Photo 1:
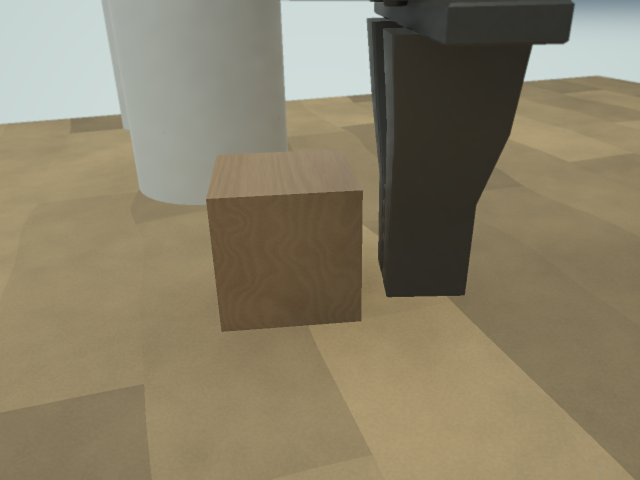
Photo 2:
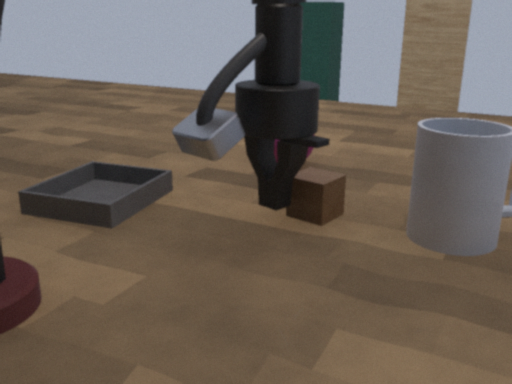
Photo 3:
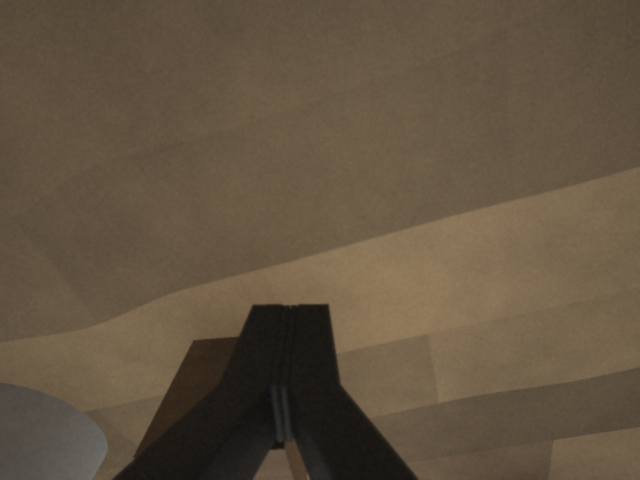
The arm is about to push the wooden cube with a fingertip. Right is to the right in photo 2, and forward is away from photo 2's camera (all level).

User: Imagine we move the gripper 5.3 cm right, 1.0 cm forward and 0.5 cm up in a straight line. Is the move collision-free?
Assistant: No.
